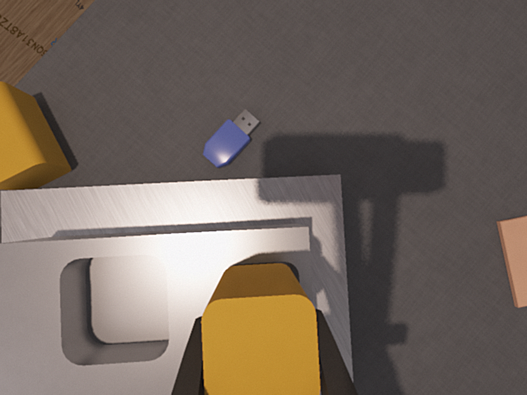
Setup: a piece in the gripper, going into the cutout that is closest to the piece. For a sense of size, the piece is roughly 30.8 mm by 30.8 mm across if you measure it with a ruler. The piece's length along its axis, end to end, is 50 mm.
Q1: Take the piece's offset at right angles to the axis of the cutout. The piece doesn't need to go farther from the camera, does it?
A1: Yes, it does.

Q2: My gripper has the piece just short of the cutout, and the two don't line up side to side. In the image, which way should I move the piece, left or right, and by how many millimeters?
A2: Right, 2.4 mm

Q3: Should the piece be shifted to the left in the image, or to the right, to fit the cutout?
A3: It should be shifted to the right.

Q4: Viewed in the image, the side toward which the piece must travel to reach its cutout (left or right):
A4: Right
